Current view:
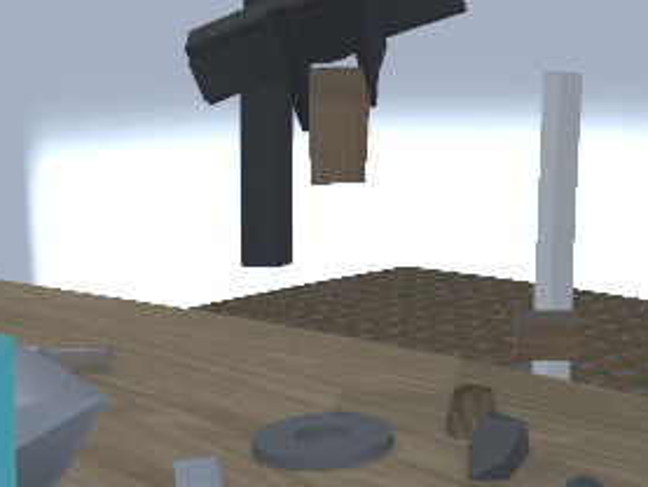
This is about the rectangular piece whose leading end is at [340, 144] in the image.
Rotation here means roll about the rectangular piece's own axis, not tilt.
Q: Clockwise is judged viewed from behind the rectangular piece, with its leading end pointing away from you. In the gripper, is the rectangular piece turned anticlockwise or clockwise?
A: anticlockwise

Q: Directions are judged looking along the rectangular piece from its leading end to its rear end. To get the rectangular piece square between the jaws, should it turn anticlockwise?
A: yes
